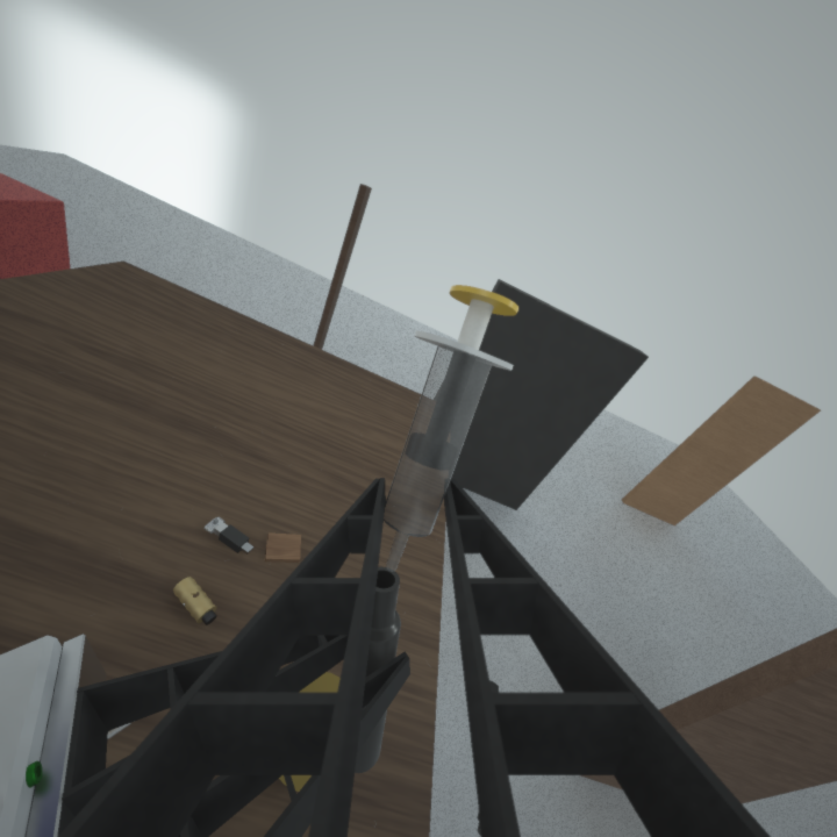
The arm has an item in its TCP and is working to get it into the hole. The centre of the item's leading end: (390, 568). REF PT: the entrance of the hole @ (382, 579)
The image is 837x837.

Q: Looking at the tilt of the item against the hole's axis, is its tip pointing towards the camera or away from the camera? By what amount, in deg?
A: towards, 7 degrees

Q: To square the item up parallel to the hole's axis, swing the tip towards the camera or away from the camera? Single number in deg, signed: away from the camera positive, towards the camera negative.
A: 7

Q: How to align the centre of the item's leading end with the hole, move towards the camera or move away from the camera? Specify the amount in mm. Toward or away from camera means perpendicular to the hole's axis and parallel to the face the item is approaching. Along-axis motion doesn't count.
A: away, 1.7 mm
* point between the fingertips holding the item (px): (414, 489)
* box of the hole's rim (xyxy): [370, 570, 395, 588]
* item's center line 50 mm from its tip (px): (440, 424)
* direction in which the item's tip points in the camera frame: [-0.31, 0.94, 0.16]
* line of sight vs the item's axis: 58 degrees
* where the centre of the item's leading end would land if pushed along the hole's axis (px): (388, 583)
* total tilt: 12 degrees
